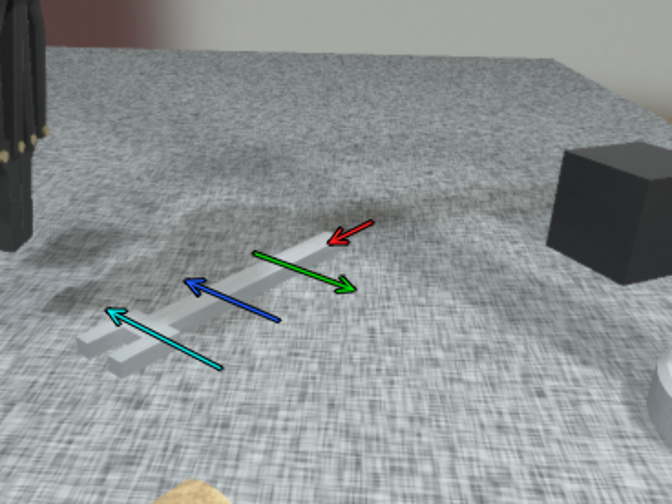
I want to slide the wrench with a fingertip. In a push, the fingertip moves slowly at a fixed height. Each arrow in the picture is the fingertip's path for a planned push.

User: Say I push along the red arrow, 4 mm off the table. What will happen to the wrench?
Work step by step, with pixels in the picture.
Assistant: The push goes from [371, 222] to [330, 242].
In the picture, it goes mostly left.
The center of mass is at [226, 294].
The push's line passes through the center of mass.
Pushing left, through the center of mass, slides it with almost no turn.
Answer: It slides along with almost no turn.
